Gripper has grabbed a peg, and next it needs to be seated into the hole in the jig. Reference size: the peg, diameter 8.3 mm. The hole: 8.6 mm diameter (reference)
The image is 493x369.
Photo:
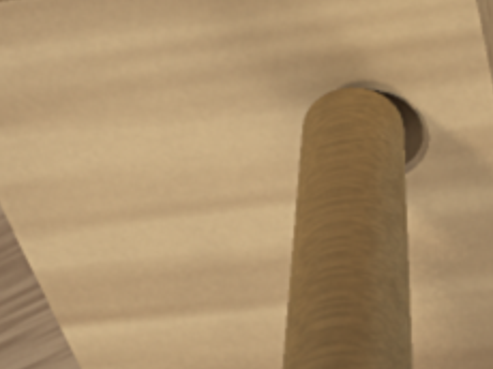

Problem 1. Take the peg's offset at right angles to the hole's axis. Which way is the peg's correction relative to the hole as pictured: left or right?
Right

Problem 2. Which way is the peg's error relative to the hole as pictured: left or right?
Left

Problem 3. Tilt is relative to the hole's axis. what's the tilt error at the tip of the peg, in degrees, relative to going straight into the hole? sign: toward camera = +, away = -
-4.4°

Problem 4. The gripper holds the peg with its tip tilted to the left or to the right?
The tip is tilted to the left.

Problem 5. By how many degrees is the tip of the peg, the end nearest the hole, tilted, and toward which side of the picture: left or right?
5.2° to the left

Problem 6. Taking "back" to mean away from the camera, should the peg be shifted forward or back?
back

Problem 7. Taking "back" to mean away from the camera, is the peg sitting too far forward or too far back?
too far forward

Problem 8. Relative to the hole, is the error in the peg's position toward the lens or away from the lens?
Toward the lens
